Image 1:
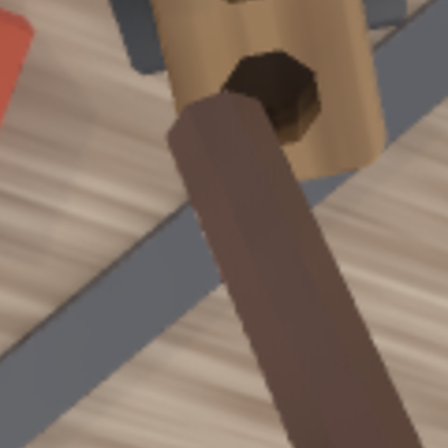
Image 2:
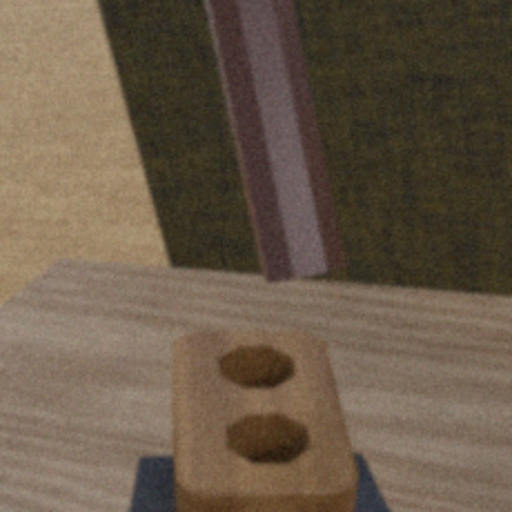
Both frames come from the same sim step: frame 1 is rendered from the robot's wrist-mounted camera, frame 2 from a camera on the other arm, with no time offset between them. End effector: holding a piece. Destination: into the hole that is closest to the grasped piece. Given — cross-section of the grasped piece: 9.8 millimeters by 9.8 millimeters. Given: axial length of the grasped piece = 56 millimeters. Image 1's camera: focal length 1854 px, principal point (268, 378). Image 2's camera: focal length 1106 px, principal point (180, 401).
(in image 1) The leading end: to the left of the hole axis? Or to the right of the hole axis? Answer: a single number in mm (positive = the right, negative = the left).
-5
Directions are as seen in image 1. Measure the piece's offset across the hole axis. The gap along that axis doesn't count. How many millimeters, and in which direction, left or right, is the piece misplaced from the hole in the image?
5 mm, left
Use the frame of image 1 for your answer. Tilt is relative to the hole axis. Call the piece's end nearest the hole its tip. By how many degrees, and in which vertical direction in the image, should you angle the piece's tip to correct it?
24.7° down
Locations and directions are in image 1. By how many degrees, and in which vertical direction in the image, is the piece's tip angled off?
24.7° up
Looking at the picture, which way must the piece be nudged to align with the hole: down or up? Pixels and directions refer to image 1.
Down
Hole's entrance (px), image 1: (270, 100)
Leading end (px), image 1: (216, 132)
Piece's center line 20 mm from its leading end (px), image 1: (279, 274)
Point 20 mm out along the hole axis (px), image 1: (273, 155)
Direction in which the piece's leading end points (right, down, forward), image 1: [-0.30, -0.73, 0.62]
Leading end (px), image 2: (304, 275)
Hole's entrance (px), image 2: (257, 366)
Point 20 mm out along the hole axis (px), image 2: (263, 231)
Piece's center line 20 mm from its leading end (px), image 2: (271, 115)
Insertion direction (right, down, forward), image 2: [0.00, 0.82, 0.58]
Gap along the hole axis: 15 mm
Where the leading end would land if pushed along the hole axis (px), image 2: (297, 373)
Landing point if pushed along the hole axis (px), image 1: (218, 93)
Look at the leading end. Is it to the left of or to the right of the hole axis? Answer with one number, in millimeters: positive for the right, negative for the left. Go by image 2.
5
